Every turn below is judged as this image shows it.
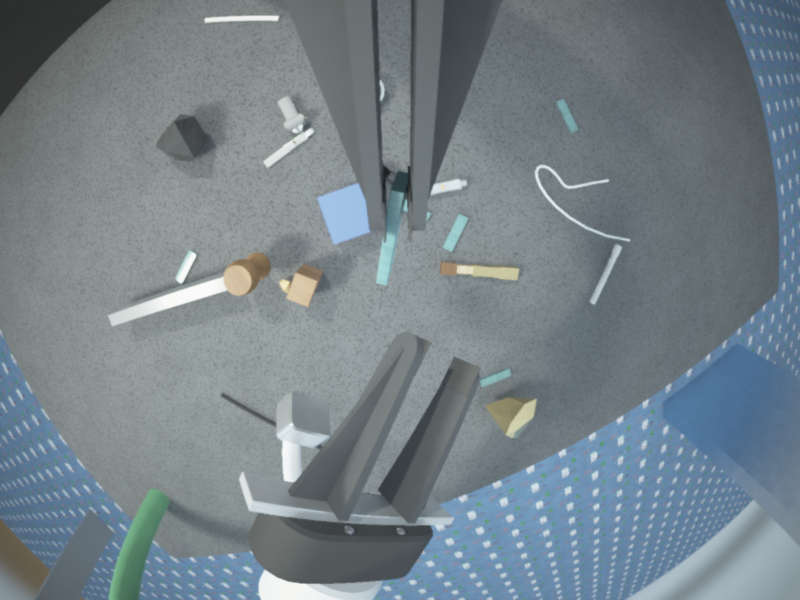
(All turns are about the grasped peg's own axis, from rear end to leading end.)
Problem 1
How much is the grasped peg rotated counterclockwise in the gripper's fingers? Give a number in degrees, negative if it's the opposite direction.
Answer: -12
